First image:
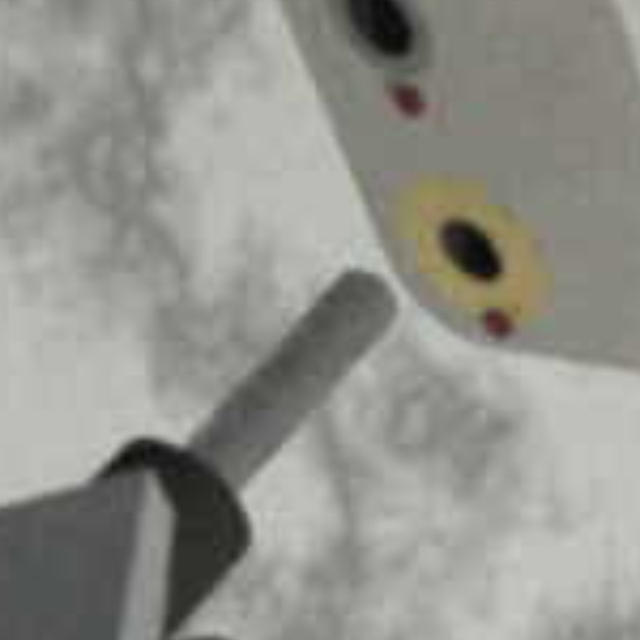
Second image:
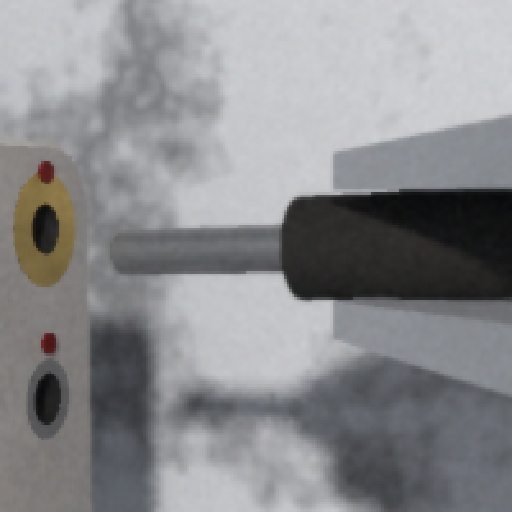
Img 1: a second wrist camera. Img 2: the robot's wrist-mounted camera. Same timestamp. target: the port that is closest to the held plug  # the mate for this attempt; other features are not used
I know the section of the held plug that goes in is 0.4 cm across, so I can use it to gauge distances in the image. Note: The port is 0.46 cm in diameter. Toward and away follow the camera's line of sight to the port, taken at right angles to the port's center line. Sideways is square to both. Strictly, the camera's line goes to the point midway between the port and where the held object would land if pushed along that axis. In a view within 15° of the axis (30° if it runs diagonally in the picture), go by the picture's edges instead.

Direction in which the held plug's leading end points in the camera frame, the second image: [-0.87, 0.00, 0.49]
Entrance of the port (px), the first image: [471, 250]
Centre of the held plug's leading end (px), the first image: [374, 290]
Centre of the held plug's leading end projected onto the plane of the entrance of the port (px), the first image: [449, 219]
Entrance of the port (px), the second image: [45, 229]
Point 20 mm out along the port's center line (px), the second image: [248, 229]
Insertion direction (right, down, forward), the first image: [0.55, -0.61, 0.57]
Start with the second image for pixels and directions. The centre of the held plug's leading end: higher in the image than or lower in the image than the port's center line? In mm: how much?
Lower, 2.0 mm
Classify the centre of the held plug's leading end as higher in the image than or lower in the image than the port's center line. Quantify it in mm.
Lower, 2.0 mm
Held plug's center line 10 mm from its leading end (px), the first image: [272, 402]
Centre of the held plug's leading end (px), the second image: [118, 252]
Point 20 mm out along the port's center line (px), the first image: [250, 461]
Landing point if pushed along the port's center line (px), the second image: [50, 251]
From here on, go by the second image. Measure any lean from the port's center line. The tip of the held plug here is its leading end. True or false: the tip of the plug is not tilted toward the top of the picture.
True
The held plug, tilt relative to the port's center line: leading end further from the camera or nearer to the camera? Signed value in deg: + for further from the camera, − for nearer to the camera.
+3.8
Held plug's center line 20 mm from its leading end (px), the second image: [325, 247]
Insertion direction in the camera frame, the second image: [-0.90, -0.03, 0.43]
